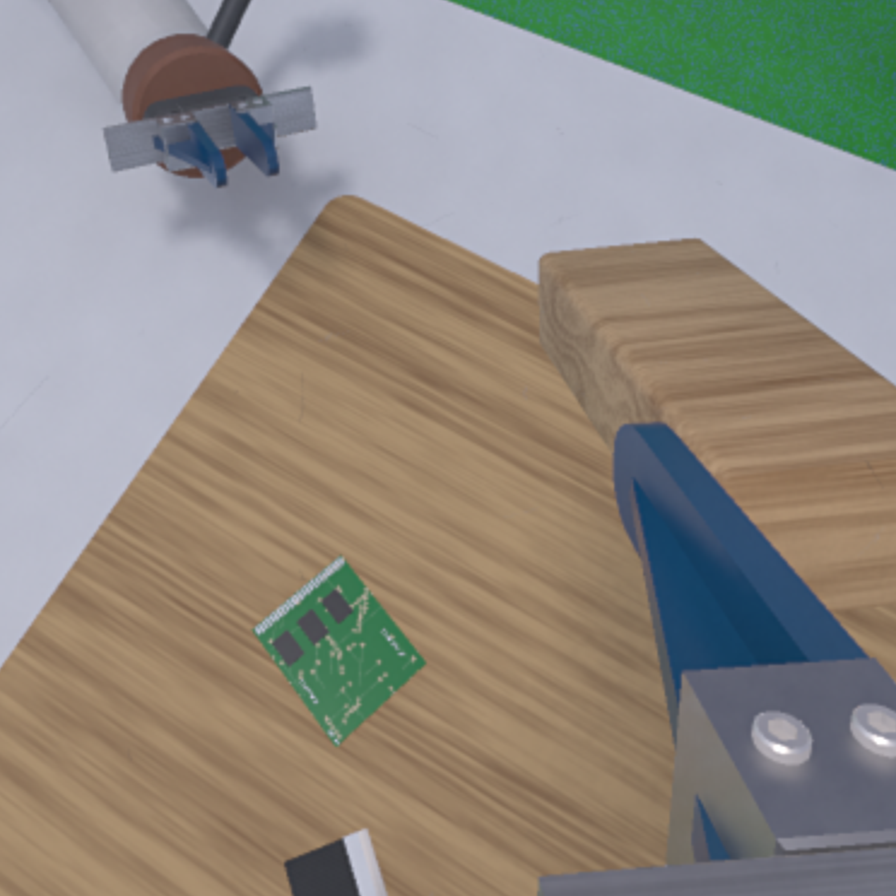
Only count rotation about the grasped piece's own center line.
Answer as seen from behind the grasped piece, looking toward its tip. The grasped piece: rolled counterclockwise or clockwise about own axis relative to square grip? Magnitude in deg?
3° counterclockwise
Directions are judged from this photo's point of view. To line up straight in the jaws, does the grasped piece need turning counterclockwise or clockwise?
clockwise
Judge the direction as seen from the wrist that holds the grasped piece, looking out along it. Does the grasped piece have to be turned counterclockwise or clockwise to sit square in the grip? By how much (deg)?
3° clockwise
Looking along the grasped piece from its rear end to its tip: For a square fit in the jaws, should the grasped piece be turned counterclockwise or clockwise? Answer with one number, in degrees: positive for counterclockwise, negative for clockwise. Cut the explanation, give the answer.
-3
